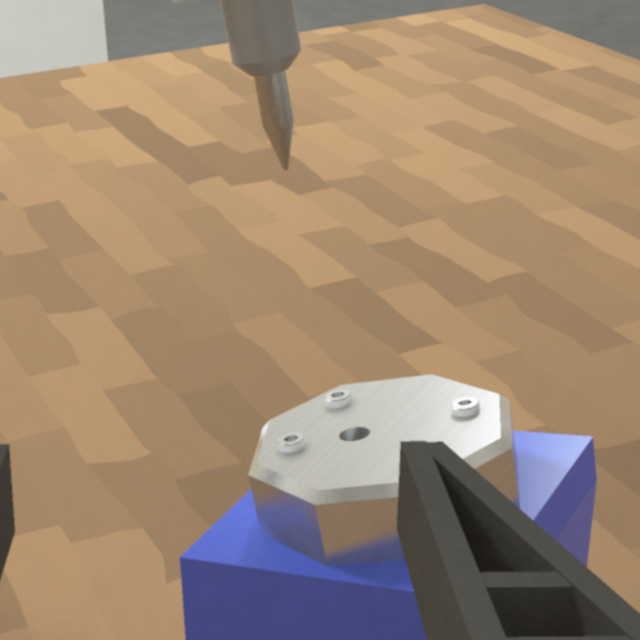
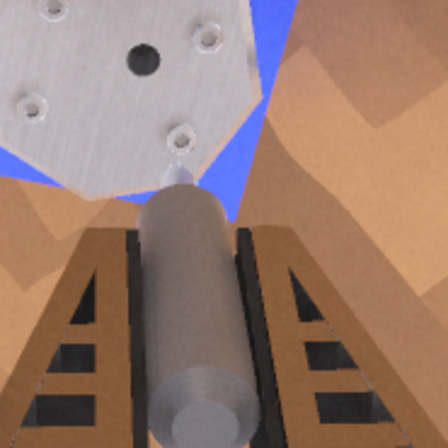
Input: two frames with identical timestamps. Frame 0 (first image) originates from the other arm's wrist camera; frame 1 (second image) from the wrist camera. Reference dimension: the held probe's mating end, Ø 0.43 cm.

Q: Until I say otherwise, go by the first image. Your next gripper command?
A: Tilt the held probe's rear end 2° nearer to the camera, pivoting on its tip. Shift the held probe 3.0 mm to the right and 1.0 mm further from the camera. Then slide it straight in.
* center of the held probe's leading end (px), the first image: (286, 169)
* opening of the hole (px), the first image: (354, 434)
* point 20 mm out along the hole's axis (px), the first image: (332, 311)
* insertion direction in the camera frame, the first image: [0.20, 0.89, 0.41]
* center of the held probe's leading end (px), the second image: (175, 162)
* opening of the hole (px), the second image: (143, 60)
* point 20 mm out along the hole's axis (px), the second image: (147, 110)
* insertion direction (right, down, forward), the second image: [0.00, -0.43, 0.90]
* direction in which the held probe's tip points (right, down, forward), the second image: [-0.01, -0.46, 0.89]
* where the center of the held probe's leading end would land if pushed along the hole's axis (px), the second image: (161, 47)
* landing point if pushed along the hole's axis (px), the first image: (335, 440)

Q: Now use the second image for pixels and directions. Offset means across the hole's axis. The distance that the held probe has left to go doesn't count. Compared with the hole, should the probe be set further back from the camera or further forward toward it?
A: Further back

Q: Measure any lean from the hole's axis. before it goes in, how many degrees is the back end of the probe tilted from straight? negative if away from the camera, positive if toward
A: -2°

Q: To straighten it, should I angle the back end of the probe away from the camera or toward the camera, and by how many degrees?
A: Toward the camera, 2 degrees
